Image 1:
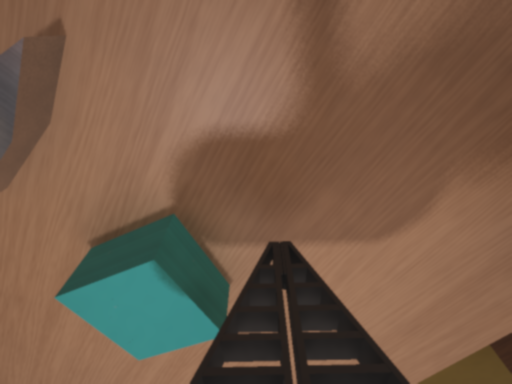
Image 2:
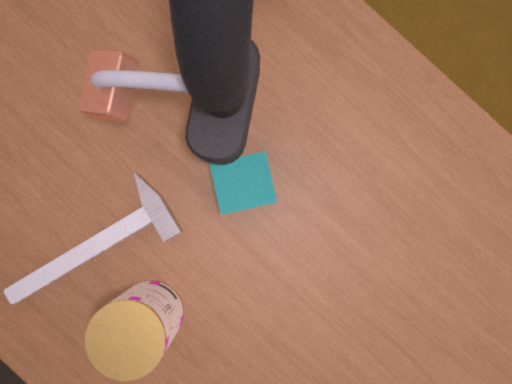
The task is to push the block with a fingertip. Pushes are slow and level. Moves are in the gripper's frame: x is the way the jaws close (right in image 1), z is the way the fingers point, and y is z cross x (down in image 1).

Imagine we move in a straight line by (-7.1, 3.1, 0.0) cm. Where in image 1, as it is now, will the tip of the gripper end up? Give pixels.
(151, 292)

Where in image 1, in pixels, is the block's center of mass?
(155, 290)

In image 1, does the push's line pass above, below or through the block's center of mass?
Through it

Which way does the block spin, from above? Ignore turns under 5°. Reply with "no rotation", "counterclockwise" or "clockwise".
no rotation

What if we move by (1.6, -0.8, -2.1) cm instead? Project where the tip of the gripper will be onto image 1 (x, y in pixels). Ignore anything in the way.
(323, 269)
